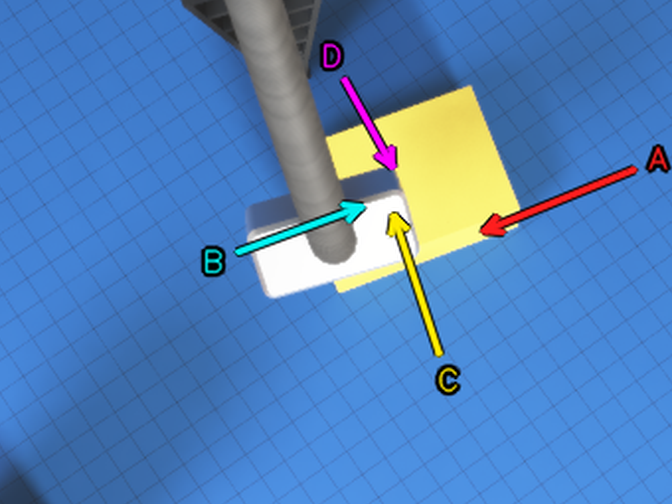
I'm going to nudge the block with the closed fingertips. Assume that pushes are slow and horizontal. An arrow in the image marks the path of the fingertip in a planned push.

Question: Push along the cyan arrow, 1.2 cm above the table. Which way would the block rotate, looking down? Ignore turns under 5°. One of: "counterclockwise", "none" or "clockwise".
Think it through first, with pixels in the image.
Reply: The push goes from (238, 252) to (361, 206).
In the image, it goes mostly right.
The center of mass is at (404, 190).
The push's line passes through the center of mass.
Pushing right, through the center of mass, slides it with almost no turn.
Answer: none
